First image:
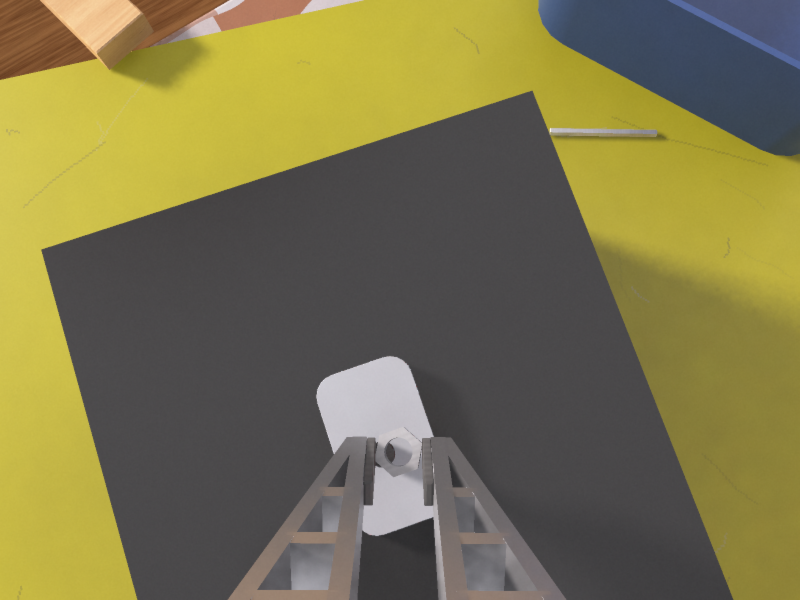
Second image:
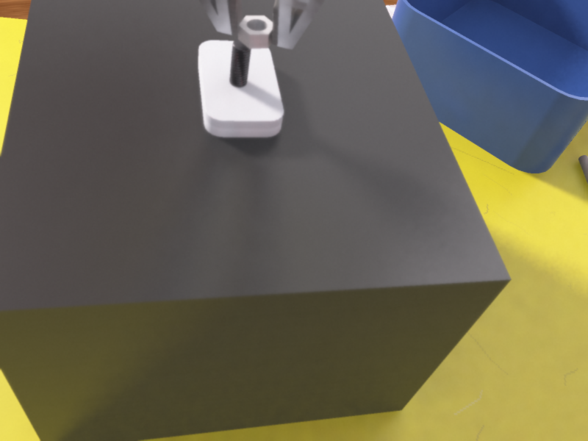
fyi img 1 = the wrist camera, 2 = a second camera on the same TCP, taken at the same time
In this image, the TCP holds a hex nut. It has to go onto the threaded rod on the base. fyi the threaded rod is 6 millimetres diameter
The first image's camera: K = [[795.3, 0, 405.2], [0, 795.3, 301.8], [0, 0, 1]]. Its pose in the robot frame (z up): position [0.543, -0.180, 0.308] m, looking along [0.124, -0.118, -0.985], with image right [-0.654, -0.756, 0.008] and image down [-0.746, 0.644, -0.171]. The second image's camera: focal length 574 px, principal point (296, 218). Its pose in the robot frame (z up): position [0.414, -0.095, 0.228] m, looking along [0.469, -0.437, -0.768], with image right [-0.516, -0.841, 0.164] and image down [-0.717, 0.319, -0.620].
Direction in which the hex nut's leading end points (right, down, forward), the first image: [0.06, 0.16, 0.98]
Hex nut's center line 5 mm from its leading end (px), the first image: (398, 451)
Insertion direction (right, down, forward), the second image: [-0.16, 0.62, 0.77]
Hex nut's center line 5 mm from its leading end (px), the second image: (257, 25)
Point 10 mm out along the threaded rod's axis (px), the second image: (245, 14)
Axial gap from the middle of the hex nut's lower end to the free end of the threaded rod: 0.22 cm
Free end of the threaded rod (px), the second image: (242, 44)
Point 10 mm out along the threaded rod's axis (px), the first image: (381, 455)
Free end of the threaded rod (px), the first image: (382, 454)
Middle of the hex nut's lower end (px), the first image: (399, 451)
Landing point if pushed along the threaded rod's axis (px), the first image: (399, 451)
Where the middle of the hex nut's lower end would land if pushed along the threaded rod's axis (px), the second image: (255, 45)
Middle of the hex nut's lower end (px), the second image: (256, 39)
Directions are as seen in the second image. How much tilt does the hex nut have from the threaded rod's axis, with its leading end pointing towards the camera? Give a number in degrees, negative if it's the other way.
0
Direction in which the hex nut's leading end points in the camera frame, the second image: [-0.10, 0.63, 0.77]
